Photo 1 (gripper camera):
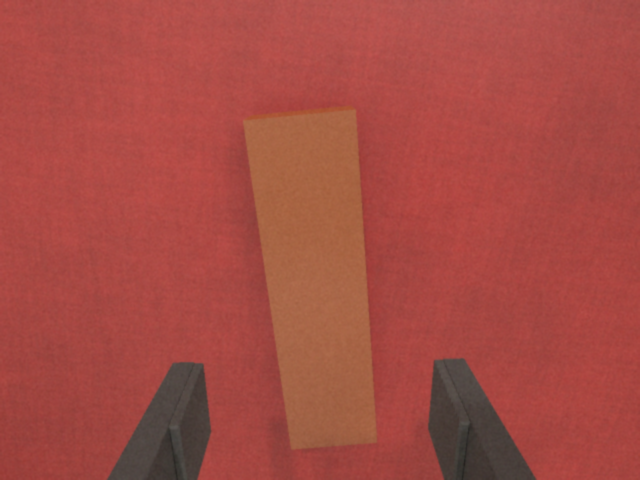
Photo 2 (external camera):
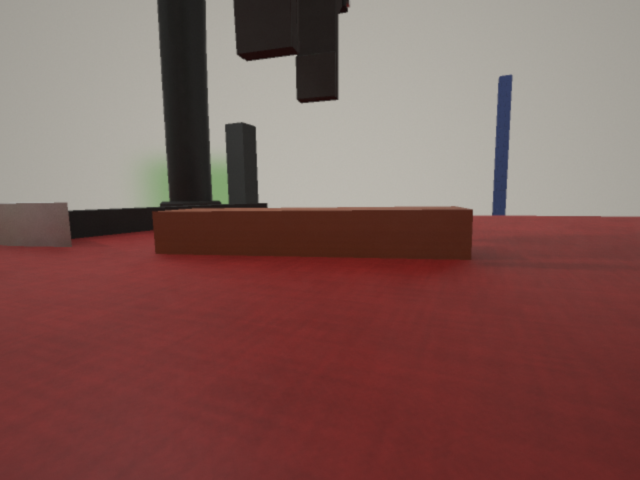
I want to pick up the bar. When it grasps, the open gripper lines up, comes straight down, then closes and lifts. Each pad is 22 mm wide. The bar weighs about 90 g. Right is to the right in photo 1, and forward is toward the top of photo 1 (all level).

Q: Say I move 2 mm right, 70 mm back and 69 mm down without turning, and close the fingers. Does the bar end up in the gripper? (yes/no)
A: yes

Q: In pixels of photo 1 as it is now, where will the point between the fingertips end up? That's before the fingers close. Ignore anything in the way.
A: [322, 422]
